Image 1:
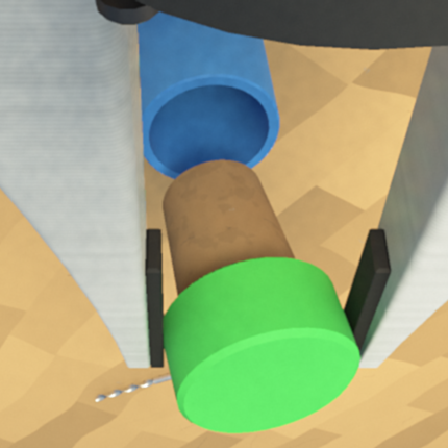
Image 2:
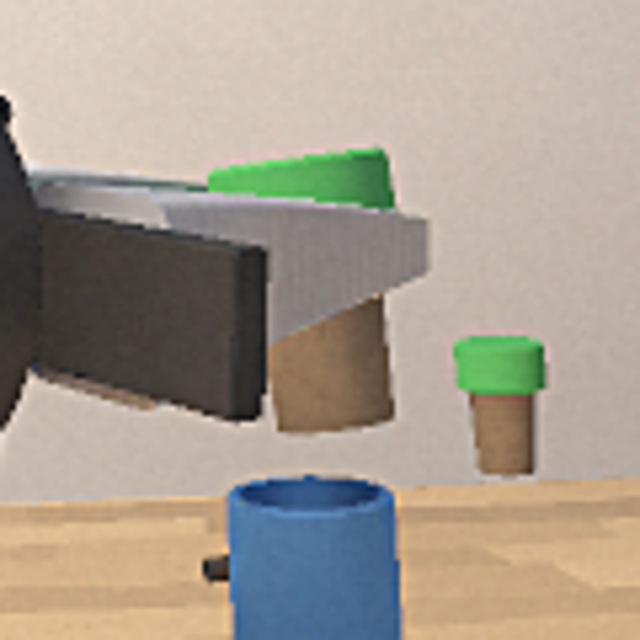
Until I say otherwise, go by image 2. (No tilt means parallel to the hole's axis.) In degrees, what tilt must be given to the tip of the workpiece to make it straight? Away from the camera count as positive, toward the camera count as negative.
+3.3°

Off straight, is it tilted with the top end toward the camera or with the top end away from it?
Top away

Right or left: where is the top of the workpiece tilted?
left

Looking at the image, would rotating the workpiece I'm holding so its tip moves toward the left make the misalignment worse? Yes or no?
No

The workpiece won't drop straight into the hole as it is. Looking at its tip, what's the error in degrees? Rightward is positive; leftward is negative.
+5.9°

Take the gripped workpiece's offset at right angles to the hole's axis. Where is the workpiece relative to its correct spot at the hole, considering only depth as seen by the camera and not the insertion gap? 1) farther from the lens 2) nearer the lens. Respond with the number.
1

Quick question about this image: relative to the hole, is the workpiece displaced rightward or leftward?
It's displaced rightward.

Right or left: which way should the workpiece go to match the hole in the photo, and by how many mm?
Left, 5.0 mm

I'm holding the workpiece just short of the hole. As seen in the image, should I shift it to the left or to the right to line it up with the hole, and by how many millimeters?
To the left, 5.0 mm
